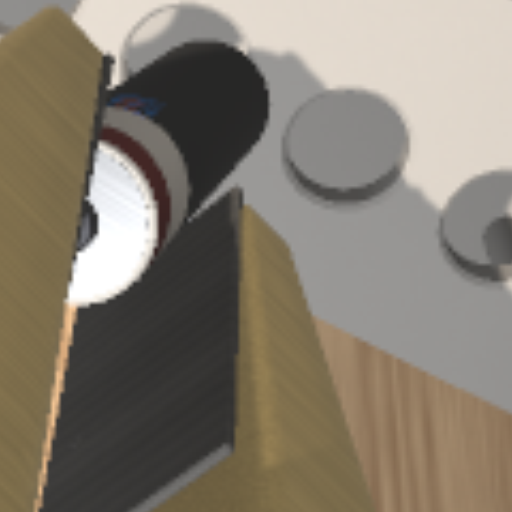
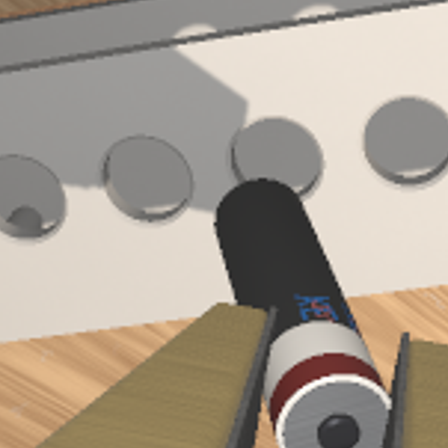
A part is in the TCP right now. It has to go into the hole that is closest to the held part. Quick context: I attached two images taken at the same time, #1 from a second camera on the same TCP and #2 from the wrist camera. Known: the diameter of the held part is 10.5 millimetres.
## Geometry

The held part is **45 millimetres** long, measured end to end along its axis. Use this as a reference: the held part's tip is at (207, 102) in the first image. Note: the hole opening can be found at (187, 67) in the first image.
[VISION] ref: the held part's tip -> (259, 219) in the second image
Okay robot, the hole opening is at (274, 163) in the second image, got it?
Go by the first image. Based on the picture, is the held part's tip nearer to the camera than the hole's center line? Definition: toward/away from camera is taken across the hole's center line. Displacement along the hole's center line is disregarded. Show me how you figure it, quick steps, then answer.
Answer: The first image: tip at (207, 102), hole at (187, 67)
The second image: tip at (259, 219), hole at (274, 163)
Let g be the gap along the axis, d the offset away from the first image's camera, and s the offset to the right in the first image
s ≈ 1.7 mm
In the first image it looks 2.9 mm out along the axis: 0.35 g + 0.94 d - 0.01 s = 2.9
In the second image it looks 6.6 mm out along the axis: 0.36 g - 0.48 d + 0.8 s = 6.6
Solving: g = 12.5 mm, d = -1.5 mm
So: yes

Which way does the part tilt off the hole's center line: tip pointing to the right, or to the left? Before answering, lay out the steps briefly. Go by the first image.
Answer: Tip at (207, 102)
30 mm back along its center line: (123, 174)
If it were straight, that would be at (210, 266)
The difference has a component of 85.9 px to the left
At about 14.96 px/mm, that's 85.9 / 14.96 = 5.7 mm
Its back end leans asin(5.7 / 30) = 11° that way, so its tip points to the right
So: right

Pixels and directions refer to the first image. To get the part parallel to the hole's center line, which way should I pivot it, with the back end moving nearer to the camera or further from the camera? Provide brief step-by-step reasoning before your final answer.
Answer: Tip at (207, 102)
30 mm back along its center line: (123, 174)
If it were straight, that would be at (210, 266)
The difference has a component of 84.3 px nearer to the camera
At about 13.58 px/mm, that's 84.3 / 13.58 = 6.2 mm
Its back end leans asin(6.2 / 30) = 12° that way, so its tip points further from the camera
So: further

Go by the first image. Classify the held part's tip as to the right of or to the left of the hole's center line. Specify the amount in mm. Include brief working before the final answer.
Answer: Tip at (207, 102), hole at (187, 67)
Gap along the axis ≈ 12.5 mm
Pushed straight in, it lands at (205, 50)
Its miss has a component of 18.8 px to the right
Scale that way ≈ 11.36 px/mm
Offset = 18.8 / 11.36 = 1.7 mm
So: right, 1.7 mm

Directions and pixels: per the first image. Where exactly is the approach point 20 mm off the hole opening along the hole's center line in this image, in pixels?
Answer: (187, 156)

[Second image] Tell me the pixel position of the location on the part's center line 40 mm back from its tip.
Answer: (327, 405)

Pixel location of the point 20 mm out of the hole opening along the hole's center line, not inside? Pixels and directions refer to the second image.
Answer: (252, 226)

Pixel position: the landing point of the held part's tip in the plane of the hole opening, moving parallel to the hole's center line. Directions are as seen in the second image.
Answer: (273, 180)
